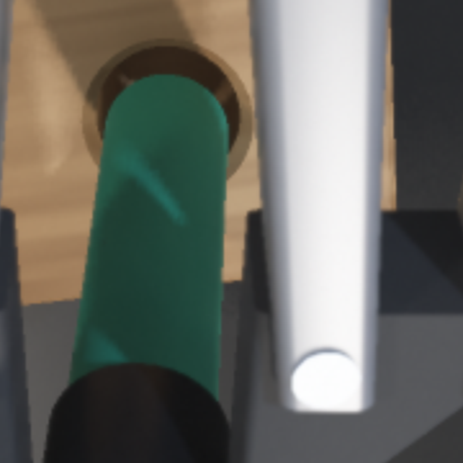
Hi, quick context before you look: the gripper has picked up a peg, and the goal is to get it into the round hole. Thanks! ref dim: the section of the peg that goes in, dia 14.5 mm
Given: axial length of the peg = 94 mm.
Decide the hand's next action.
It's lined up and straight, so slide it straight in.
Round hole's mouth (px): (167, 124)
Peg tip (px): (166, 134)
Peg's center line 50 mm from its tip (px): (141, 409)
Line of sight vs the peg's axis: 29°
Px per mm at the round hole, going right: 8.5
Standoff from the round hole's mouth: 1.6 mm
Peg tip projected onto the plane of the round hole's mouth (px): (167, 127)
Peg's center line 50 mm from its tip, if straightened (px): (141, 409)
